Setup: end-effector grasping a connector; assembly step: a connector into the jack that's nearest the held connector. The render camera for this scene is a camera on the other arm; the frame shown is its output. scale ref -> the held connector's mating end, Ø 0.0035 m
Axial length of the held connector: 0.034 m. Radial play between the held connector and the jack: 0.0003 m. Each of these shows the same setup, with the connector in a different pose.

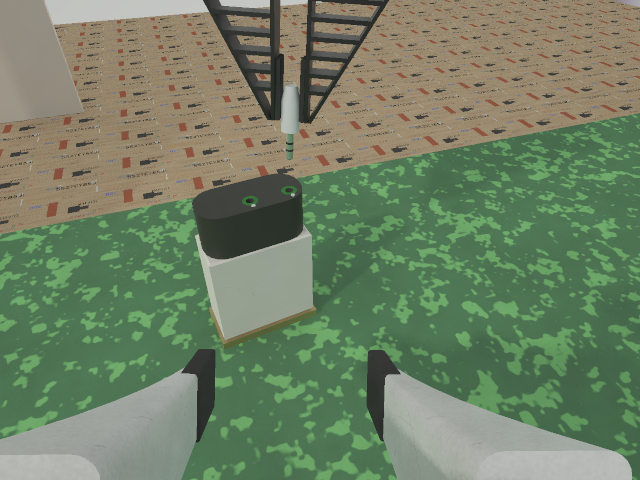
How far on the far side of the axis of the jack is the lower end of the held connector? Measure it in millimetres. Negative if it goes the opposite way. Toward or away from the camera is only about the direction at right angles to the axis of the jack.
1
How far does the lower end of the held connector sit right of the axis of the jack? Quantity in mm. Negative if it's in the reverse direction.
1
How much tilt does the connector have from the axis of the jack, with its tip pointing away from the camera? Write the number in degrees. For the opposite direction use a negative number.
-7
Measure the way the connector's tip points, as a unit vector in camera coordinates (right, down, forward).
[-0.06, 0.84, 0.54]

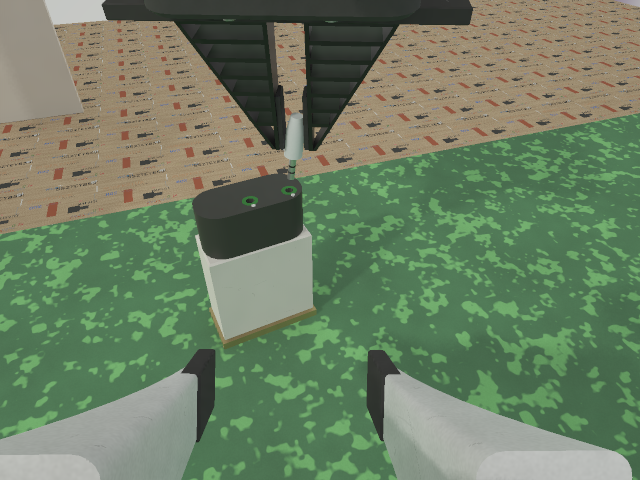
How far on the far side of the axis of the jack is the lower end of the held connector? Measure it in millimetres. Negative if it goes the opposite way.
0
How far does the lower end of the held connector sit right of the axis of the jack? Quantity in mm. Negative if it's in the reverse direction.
1
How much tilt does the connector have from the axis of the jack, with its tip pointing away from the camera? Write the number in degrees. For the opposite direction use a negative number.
5
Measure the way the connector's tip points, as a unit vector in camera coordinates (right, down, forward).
[-0.13, 0.71, 0.69]

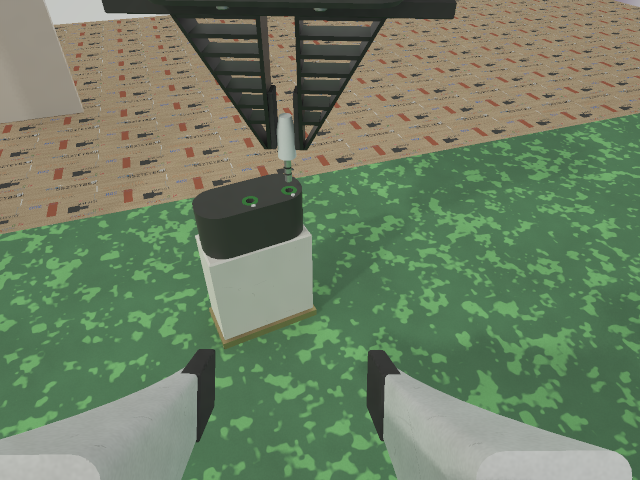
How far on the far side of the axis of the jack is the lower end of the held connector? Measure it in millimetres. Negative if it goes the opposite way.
0
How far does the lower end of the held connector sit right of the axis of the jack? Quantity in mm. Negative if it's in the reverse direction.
0
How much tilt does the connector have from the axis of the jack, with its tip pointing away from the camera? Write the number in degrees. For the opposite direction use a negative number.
0
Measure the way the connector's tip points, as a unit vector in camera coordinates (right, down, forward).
[0.00, 0.77, 0.64]

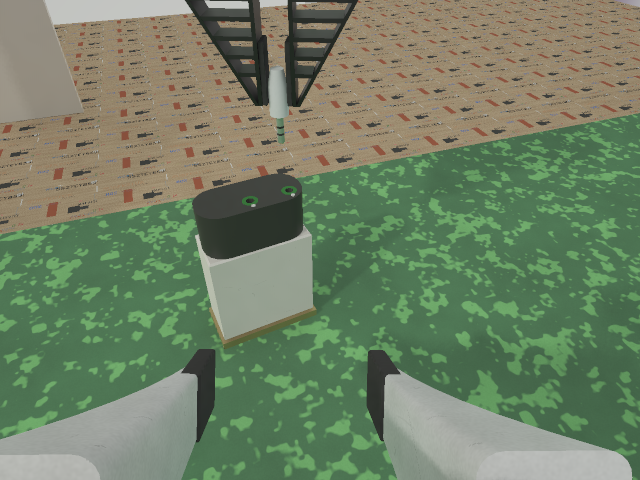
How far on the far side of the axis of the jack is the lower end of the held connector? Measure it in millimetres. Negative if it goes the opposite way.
3
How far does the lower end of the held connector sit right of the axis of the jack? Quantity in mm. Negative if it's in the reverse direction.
-2
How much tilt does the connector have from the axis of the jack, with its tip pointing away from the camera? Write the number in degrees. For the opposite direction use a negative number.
0
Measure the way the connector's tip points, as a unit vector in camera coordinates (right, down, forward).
[0.00, 0.77, 0.64]

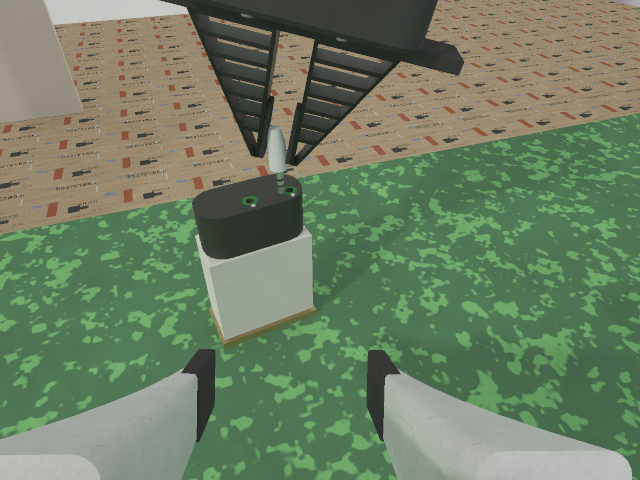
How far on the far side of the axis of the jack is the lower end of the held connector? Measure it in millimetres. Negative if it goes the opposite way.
-2
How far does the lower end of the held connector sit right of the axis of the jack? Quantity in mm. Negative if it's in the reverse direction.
-4
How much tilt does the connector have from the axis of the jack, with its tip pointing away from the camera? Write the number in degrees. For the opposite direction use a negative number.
-2
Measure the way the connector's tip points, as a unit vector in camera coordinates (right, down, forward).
[0.04, 0.79, 0.61]

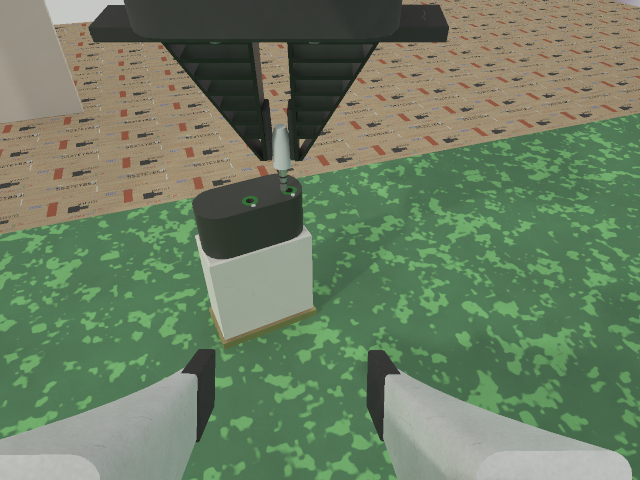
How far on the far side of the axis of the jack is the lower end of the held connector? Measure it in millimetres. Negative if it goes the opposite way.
0
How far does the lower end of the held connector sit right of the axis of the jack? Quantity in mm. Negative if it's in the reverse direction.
-3
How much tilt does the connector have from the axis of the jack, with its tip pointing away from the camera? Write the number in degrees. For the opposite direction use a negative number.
0
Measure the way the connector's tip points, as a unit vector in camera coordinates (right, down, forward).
[0.00, 0.77, 0.64]

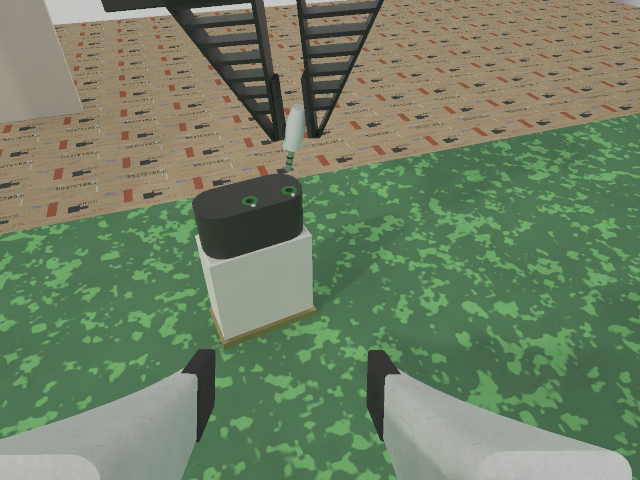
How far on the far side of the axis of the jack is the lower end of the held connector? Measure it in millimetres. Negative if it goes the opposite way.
0
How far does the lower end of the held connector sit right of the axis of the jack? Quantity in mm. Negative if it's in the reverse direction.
0
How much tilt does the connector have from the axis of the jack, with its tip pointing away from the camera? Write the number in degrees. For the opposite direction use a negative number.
8
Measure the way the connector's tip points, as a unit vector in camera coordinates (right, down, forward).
[-0.20, 0.67, 0.72]
